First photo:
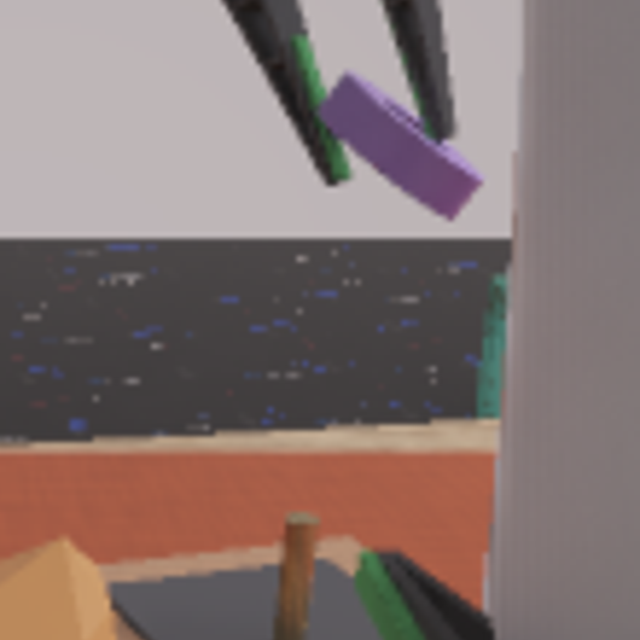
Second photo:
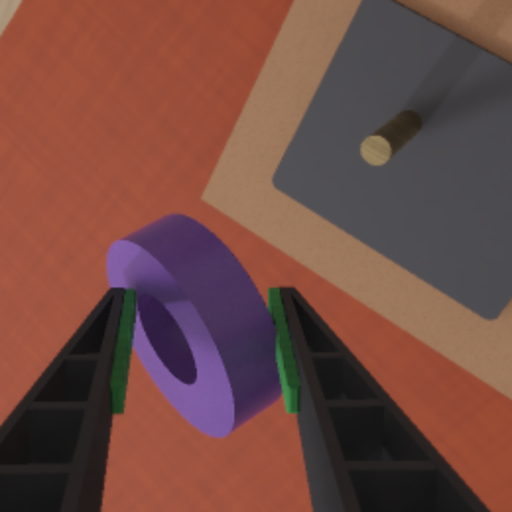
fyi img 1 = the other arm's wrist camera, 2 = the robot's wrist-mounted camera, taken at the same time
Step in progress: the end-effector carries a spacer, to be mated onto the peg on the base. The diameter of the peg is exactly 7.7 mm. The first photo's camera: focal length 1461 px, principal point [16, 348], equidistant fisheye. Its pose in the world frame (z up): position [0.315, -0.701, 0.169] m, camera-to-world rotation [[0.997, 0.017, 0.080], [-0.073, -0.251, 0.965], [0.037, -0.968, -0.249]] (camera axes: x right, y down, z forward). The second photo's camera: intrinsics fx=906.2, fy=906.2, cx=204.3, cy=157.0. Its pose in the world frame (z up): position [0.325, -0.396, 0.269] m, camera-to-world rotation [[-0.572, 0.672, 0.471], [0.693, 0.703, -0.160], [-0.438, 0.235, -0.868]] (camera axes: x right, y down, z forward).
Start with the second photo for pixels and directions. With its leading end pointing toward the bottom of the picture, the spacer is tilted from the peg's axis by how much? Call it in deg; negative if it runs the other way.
-15.7
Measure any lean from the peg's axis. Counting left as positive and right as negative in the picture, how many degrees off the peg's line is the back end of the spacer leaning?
28.9°
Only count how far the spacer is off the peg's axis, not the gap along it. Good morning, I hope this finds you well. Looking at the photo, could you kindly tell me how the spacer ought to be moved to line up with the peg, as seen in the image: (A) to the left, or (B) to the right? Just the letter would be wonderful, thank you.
B
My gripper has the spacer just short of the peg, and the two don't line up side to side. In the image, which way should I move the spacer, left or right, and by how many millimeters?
Right, 6.0 mm
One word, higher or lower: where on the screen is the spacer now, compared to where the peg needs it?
lower
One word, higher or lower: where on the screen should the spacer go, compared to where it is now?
higher
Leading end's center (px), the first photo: [384, 164]
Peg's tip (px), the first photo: [302, 518]
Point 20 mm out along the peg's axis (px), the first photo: [310, 433]
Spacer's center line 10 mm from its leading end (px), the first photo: [413, 128]
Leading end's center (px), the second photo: [216, 308]
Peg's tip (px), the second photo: [375, 150]
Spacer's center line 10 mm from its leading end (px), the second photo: [171, 336]
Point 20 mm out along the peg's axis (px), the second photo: [351, 170]
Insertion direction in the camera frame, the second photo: [0.44, -0.23, 0.87]
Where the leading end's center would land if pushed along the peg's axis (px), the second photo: [350, 189]
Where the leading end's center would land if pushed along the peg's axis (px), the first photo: [351, 514]
